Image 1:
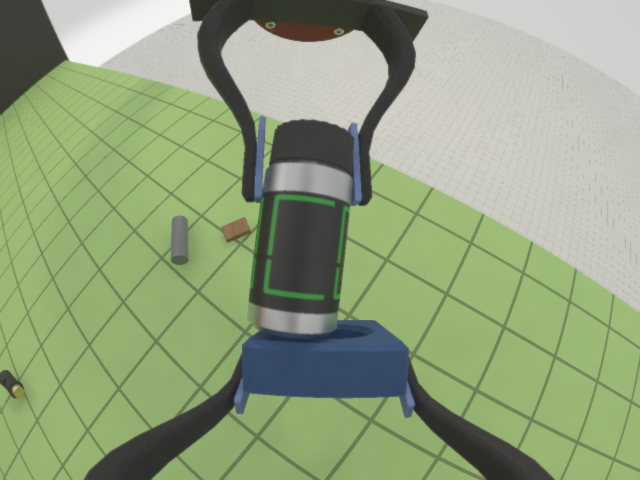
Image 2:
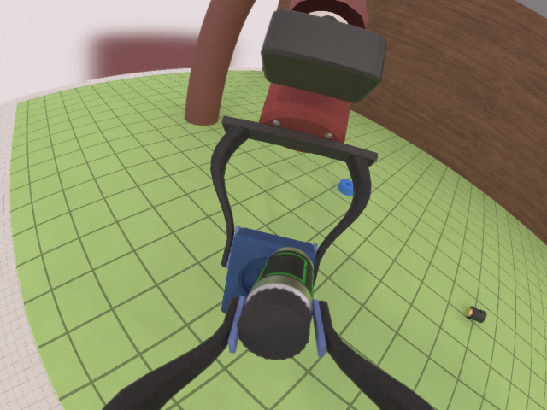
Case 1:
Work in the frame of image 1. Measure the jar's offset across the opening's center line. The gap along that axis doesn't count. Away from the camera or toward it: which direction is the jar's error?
Toward the camera.
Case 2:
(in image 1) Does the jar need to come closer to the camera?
No.
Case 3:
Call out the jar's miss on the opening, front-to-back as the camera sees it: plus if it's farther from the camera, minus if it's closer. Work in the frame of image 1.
-14.3 mm
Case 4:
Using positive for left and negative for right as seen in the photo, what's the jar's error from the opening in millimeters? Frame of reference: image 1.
+10.6 mm
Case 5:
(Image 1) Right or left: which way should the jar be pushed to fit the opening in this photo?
It should be pushed to the right.
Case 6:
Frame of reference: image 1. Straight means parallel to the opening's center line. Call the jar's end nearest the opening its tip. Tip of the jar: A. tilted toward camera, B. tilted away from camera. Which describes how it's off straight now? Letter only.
B
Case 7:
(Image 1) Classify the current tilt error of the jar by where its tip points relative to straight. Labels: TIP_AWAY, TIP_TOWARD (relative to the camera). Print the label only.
TIP_AWAY
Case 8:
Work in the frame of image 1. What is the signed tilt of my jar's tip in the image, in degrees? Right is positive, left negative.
-5.1°
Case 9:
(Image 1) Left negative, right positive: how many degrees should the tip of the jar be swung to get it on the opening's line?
5.1°
